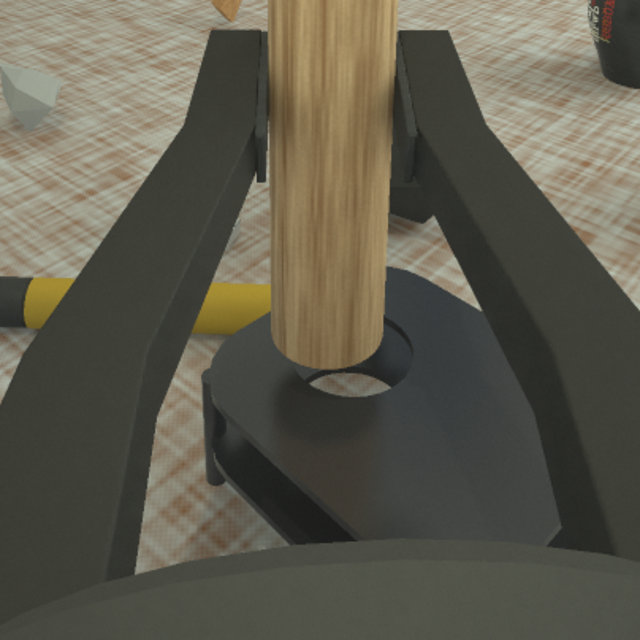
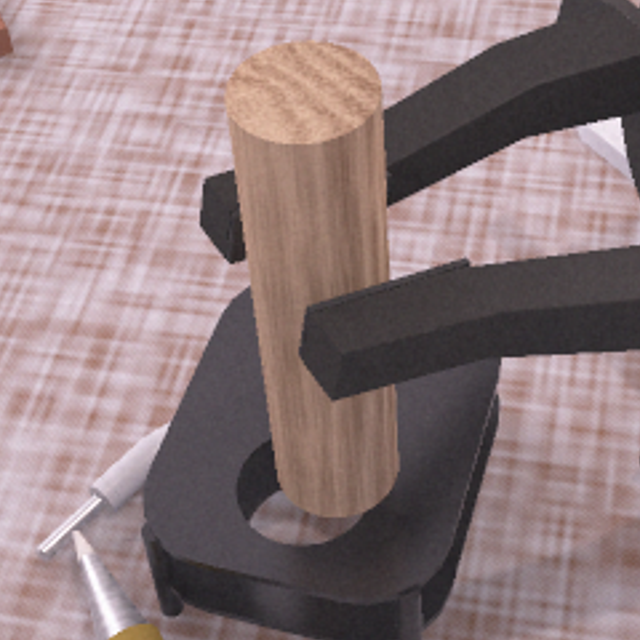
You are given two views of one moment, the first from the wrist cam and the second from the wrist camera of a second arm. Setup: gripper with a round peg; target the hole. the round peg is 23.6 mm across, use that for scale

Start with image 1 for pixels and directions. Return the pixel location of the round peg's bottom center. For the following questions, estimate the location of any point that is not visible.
(326, 328)

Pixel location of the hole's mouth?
(351, 349)

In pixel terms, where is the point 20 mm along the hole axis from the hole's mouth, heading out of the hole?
(353, 273)

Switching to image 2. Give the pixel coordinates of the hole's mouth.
(304, 485)

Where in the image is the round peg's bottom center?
(337, 465)

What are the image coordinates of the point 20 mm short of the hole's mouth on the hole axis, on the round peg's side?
(297, 424)

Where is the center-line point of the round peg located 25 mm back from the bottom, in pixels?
(330, 385)

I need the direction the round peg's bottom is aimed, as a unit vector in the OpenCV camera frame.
[0.05, 0.71, 0.70]

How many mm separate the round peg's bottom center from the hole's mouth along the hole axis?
10 mm

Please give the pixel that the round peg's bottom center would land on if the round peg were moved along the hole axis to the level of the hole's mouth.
(340, 494)

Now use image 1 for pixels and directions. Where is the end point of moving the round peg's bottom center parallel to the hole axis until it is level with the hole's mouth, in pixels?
(326, 365)

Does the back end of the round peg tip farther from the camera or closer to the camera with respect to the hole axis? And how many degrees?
0 deg

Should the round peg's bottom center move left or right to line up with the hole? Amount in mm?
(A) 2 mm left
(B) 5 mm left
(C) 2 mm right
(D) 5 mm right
D

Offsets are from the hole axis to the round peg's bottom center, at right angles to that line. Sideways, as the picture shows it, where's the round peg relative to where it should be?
Too far left

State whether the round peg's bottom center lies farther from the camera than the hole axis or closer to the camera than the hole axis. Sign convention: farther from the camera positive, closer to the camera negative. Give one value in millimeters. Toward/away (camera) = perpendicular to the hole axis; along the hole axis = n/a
-5
